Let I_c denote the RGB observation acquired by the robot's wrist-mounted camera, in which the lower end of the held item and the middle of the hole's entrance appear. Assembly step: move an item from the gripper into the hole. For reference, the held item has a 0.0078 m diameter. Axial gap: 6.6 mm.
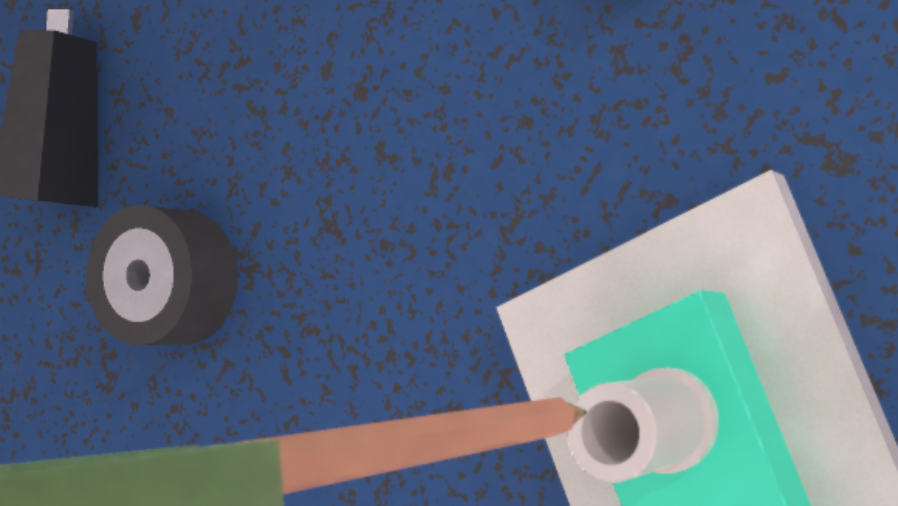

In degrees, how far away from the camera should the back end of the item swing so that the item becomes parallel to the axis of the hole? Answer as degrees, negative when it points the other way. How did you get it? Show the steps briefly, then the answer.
Leading end at (585,411)
50 mm back along its center line: (446,436)
If it were straight, that would be at (444,435)
The difference has a component of 2.6 px toward the camera
At about 5.17 px/mm, that's 2.6 / 5.17 = 0.5 mm
Its back end leans asin(0.5 / 50) = 1° that way, so its leading end points away from the camera
Final answer: 1
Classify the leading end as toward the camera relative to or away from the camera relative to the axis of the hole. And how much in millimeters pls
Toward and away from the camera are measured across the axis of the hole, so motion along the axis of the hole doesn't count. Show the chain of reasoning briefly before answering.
Leading end at (585,411), hole at (610,432)
Gap along the axis ≈ 6.6 mm
Pushed straight in, it lands at (599,409)
Its miss has a component of 6.0 px away from the camera
Scale that way ≈ 4.18 px/mm
Offset = 6.0 / 4.18 = 1.4 mm
Final answer: Away, 1.4 mm
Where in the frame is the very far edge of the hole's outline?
(581,438)
